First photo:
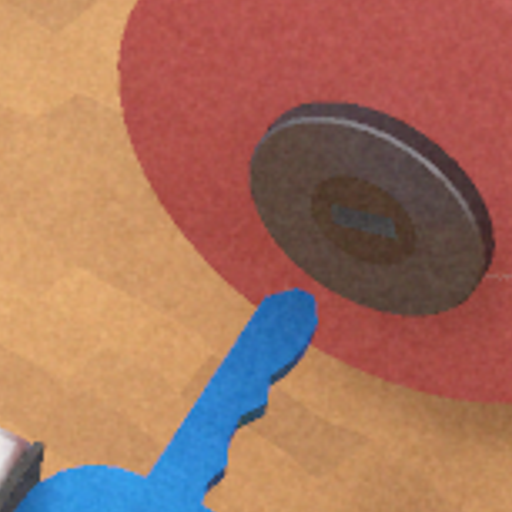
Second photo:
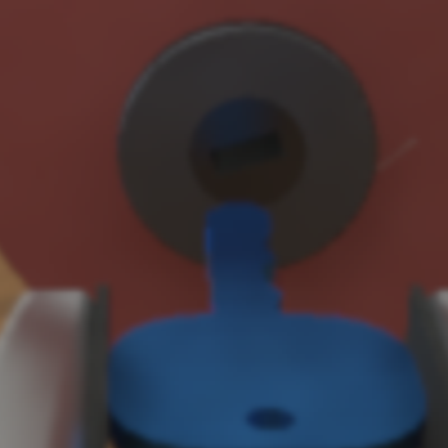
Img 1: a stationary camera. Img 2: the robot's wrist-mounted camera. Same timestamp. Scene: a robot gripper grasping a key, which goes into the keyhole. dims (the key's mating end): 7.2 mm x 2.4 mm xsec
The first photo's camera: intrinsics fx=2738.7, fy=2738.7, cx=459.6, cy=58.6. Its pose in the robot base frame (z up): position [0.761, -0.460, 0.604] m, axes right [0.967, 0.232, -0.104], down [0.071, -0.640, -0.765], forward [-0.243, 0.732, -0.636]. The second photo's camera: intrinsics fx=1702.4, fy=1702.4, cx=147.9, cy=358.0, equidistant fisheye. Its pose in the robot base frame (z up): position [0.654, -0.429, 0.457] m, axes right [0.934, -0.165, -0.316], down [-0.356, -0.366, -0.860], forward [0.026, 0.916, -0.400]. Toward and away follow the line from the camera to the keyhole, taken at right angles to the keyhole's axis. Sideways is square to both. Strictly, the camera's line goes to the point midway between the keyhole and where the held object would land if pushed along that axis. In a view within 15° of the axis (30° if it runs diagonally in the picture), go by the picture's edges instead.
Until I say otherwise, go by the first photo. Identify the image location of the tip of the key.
(304, 298)

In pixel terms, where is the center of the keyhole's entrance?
(363, 221)

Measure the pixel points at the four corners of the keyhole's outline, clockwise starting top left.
(330, 203), (393, 218), (396, 239), (333, 223)

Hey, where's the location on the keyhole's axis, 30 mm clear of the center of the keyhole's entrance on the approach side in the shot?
(235, 409)

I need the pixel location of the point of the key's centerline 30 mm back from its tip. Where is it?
(176, 498)

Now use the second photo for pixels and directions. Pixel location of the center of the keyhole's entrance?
(247, 153)

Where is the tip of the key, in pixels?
(238, 213)

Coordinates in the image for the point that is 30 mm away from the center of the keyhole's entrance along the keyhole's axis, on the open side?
(257, 253)

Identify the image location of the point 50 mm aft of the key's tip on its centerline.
(269, 432)

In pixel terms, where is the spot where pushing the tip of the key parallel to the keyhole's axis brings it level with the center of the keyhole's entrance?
(236, 179)

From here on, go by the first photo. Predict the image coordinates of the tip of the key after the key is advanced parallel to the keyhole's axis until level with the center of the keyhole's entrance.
(349, 233)

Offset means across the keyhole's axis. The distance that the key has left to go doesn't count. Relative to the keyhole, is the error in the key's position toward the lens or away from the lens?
Away from the lens

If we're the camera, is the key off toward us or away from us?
away from us

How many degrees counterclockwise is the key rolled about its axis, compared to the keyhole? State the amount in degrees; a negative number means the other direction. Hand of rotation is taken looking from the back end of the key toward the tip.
-18

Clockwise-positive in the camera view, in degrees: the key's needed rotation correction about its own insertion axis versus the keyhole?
-18°

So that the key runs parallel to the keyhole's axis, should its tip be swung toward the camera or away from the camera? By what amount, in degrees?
Toward, 1°
